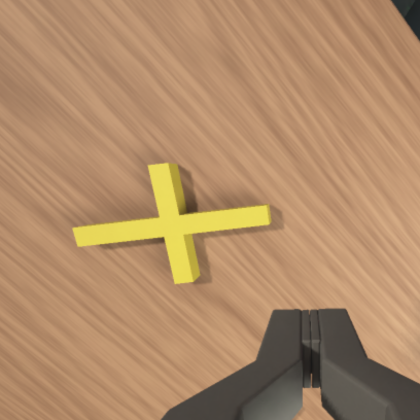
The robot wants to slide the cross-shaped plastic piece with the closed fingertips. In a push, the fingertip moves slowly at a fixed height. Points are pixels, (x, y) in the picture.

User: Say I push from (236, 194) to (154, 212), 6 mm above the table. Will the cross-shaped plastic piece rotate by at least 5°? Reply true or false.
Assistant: true
